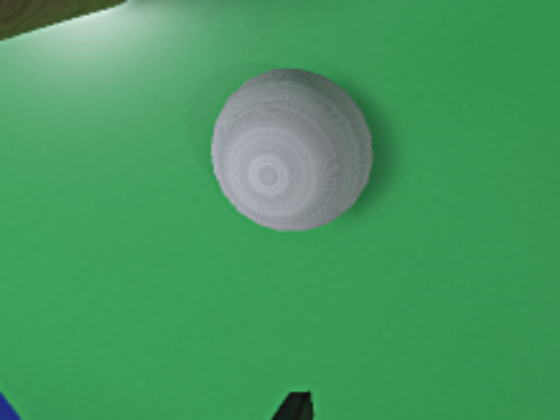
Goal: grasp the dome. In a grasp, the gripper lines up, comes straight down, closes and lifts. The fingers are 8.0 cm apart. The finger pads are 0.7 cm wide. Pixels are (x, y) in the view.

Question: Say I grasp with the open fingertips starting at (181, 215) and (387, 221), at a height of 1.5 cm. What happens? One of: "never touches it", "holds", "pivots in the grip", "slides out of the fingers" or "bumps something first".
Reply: slides out of the fingers
